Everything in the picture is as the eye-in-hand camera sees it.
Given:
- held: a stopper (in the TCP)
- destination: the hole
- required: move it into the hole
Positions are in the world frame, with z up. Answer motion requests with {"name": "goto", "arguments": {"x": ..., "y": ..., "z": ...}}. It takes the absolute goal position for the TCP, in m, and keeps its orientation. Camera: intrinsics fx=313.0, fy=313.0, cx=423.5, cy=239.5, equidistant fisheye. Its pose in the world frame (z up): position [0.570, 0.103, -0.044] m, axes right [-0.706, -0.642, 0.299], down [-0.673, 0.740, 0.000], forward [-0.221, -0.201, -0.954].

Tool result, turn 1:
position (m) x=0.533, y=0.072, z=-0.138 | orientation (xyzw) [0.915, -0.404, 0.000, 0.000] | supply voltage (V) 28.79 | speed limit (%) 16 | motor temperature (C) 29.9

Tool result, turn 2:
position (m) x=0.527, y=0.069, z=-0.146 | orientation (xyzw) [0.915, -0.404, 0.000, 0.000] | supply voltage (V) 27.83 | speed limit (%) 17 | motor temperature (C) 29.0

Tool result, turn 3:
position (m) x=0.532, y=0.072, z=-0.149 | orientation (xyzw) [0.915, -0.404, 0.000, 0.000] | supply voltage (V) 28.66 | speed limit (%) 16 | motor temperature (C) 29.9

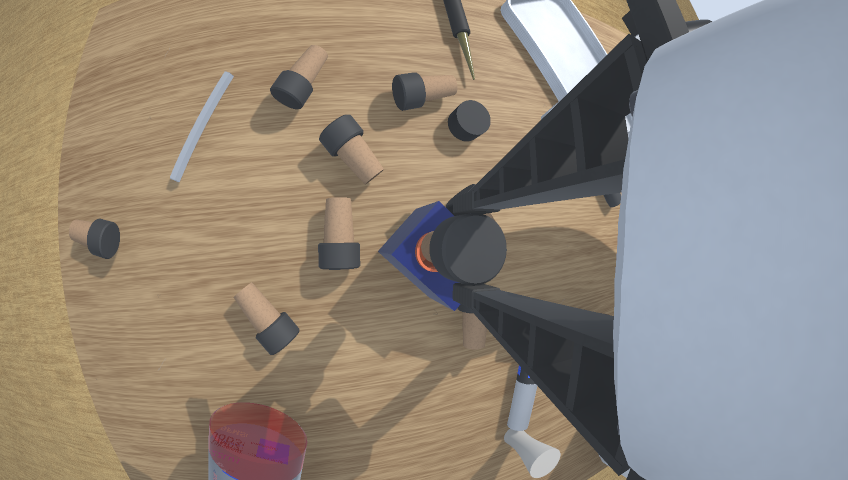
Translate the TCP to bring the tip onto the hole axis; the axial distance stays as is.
{"name": "goto", "arguments": {"x": 0.526, "y": 0.070, "z": -0.149}}
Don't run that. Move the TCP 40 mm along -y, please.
{"name": "goto", "arguments": {"x": 0.532, "y": 0.032, "z": -0.149}}
